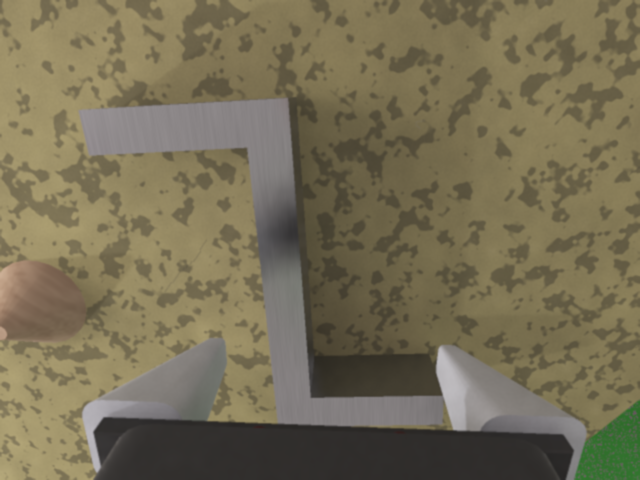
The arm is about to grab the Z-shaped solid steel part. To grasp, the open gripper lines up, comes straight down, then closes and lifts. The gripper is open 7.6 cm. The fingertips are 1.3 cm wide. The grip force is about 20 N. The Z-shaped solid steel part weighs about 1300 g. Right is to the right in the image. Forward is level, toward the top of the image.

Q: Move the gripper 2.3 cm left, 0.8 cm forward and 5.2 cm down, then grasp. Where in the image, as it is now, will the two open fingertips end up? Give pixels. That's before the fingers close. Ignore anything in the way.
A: (205, 272) and (365, 276)

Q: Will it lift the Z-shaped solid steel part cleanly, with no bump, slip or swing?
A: Yes
